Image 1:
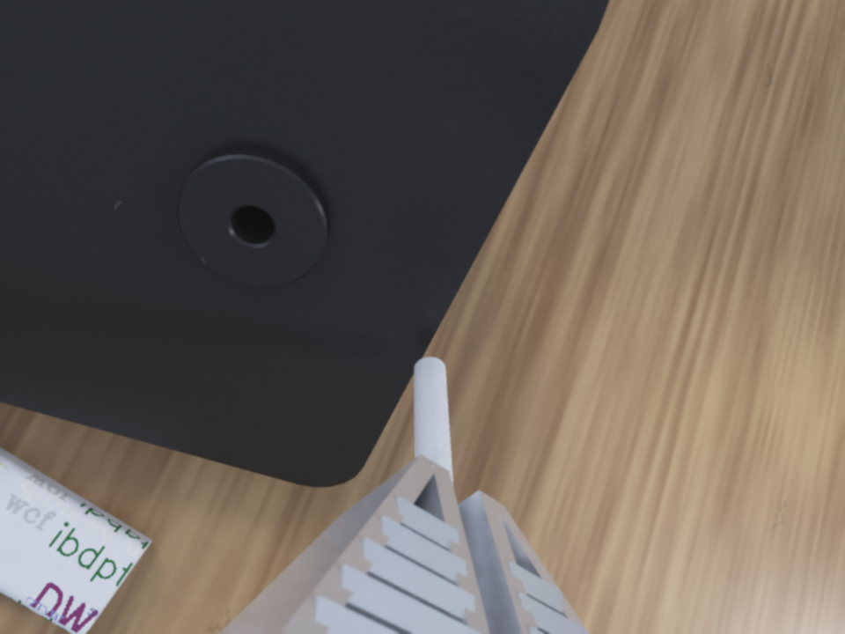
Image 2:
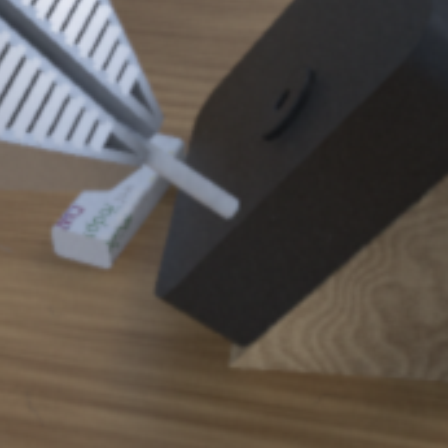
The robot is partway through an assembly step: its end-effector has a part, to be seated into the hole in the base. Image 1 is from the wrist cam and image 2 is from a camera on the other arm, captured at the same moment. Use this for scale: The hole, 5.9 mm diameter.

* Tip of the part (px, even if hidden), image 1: [429, 367]
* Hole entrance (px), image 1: [251, 227]
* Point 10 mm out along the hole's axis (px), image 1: [232, 267]
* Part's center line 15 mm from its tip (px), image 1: [432, 438]
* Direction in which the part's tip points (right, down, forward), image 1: [-0.01, -0.58, 0.81]
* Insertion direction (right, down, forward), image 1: [0.04, -0.61, 0.80]
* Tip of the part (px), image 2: [233, 210]
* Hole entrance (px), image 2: [281, 100]
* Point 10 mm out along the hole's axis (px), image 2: [248, 77]
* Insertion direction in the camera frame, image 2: [0.81, 0.52, 0.26]
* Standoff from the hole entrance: 1 mm
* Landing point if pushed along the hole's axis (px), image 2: [237, 212]
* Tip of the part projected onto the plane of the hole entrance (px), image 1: [429, 362]
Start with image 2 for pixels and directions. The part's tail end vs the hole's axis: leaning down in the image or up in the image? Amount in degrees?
Up, 1 degree
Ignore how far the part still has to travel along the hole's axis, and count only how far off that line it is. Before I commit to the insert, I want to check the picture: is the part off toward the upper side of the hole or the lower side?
It's off toward the lower side in the picture.
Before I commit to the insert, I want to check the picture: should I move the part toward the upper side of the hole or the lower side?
Move it toward the upper side in the picture.
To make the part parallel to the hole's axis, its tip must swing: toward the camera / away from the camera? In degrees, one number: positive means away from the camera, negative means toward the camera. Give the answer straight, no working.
-3
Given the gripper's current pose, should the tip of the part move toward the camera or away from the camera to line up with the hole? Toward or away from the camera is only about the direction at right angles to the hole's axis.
Away
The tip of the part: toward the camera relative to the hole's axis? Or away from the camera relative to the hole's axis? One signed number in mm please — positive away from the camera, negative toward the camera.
-20
